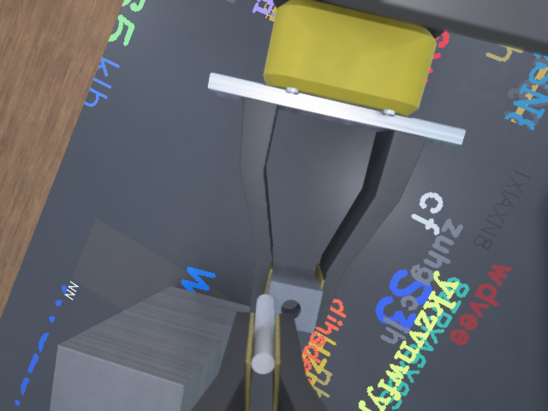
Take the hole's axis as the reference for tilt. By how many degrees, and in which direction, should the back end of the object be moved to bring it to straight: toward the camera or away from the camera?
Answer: 7°, toward the camera
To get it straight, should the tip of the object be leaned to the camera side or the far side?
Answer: Lean it 7° to the far side.
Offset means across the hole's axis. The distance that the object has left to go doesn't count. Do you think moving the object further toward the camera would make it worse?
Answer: Yes
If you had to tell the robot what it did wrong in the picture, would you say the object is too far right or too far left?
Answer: I'd say it's too far left.
